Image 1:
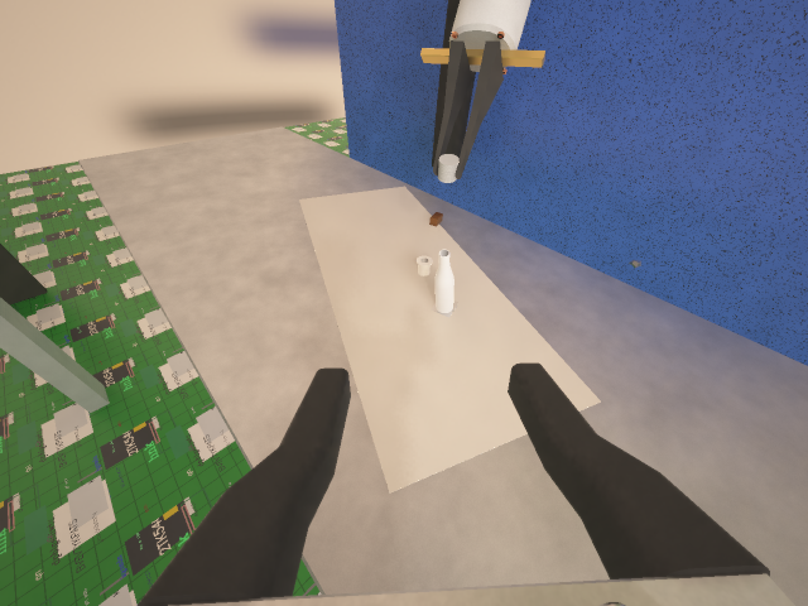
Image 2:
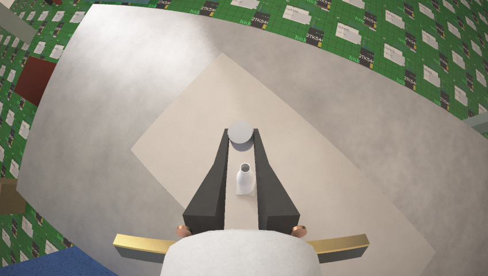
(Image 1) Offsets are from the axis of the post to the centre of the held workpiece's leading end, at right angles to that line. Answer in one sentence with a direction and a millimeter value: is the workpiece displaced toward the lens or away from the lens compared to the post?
It is displaced 4 mm away from the lens.

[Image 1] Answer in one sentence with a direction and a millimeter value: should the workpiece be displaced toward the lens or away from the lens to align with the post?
It should be displaced 4 mm toward the lens.

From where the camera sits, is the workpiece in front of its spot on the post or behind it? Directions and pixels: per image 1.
behind

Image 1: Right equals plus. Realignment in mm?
-3 mm
